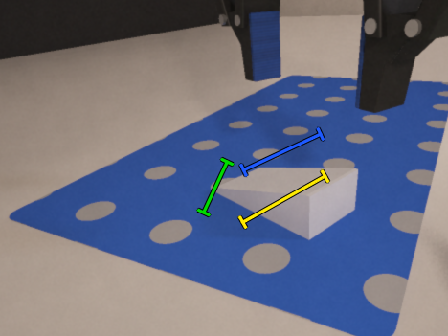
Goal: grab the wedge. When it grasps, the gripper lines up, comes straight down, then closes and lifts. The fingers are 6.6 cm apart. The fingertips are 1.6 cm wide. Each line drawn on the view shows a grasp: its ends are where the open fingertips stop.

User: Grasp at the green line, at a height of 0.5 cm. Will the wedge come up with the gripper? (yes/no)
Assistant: no
